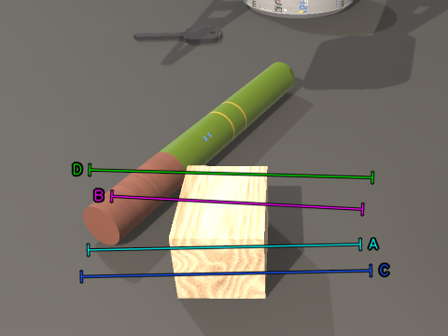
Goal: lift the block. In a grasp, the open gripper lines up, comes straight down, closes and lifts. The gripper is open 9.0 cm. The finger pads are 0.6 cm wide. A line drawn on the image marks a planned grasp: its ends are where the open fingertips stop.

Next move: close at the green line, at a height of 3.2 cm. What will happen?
The fingers miss it, and close on air.
